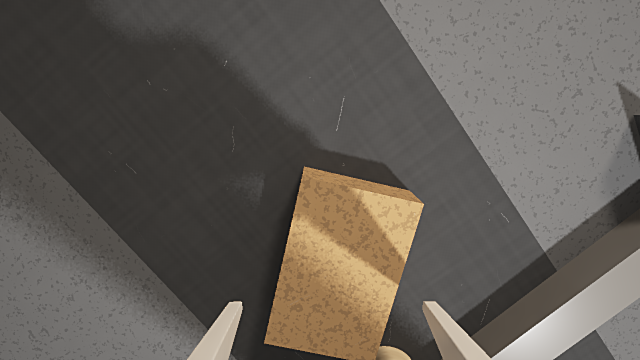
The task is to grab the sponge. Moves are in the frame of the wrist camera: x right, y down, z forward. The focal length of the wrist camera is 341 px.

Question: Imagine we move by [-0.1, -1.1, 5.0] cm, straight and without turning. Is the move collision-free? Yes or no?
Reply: No

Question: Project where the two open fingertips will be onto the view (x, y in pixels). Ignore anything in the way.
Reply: [257, 263] and [400, 263]
